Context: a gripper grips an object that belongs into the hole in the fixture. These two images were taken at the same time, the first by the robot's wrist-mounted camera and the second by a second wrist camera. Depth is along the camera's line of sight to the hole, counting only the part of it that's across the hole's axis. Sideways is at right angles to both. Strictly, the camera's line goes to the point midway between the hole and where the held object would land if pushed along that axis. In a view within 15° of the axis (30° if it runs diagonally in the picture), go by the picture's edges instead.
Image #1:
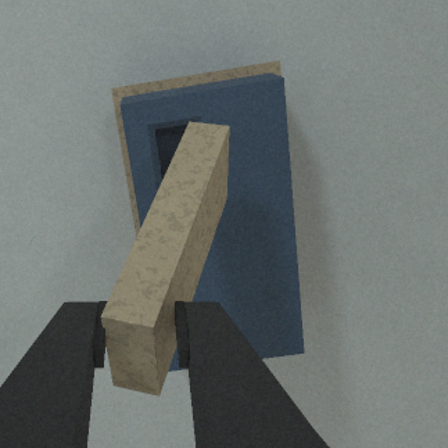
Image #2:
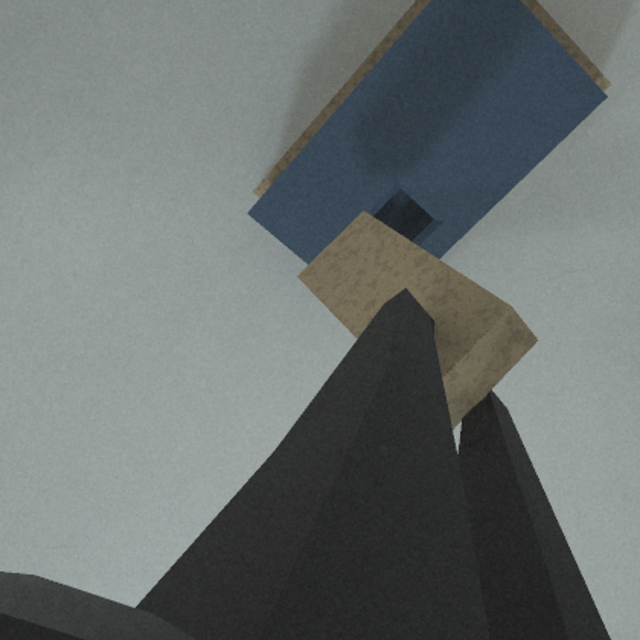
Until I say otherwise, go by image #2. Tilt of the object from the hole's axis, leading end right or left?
left

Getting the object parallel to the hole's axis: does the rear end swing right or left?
left

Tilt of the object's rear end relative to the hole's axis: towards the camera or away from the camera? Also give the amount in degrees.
towards, 15°

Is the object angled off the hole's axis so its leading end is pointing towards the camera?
no

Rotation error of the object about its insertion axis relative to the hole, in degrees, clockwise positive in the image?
+9

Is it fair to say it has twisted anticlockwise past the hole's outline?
No

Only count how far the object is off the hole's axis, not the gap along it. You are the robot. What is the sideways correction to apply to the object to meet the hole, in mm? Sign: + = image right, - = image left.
+7.8 mm

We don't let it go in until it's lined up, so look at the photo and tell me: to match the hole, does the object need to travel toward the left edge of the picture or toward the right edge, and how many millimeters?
Toward the right edge, 7.8 mm

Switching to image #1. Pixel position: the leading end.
[209, 161]

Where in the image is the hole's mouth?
[182, 170]

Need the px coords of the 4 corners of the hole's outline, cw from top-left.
[154, 130], [197, 123], [208, 208], [167, 214]

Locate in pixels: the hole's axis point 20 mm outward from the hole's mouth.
[186, 187]

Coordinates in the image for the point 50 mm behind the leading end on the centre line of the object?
[150, 312]

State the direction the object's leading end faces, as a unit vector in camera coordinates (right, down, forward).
[0.30, -0.71, 0.64]

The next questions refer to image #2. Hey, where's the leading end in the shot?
[343, 256]

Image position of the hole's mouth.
[385, 237]

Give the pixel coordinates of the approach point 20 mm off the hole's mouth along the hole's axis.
[375, 267]

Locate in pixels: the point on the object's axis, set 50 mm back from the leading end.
[446, 342]

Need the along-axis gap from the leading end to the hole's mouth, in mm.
16.2 mm

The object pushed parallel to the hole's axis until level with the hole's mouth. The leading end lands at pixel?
[354, 233]

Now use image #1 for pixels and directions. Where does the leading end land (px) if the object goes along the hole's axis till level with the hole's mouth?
[203, 149]

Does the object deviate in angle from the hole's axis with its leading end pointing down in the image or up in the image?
up

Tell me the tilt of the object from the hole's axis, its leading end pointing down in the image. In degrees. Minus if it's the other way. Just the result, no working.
-25

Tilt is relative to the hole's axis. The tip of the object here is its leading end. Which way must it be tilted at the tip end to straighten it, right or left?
left
